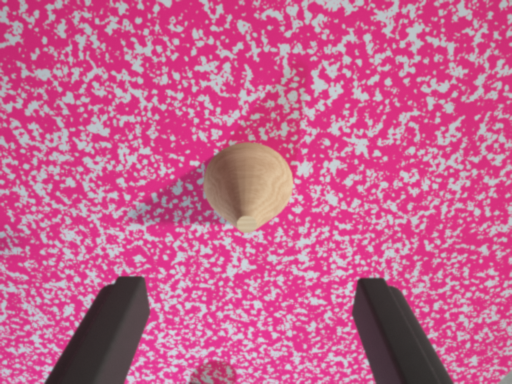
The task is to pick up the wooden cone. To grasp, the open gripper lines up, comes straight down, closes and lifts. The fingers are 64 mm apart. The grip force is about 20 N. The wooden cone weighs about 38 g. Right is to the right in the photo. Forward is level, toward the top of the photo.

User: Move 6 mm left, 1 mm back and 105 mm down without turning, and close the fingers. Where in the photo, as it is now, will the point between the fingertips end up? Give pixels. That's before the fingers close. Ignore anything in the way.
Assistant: (242, 173)

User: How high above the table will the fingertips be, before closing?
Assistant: 27 mm

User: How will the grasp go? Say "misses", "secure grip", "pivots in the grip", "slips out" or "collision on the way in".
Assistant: slips out

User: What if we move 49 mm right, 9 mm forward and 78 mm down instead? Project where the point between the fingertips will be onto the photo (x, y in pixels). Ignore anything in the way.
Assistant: (349, 174)

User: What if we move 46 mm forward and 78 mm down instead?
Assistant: (252, 99)

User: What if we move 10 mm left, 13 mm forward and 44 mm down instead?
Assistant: (227, 196)

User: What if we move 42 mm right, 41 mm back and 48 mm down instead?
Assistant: (338, 291)
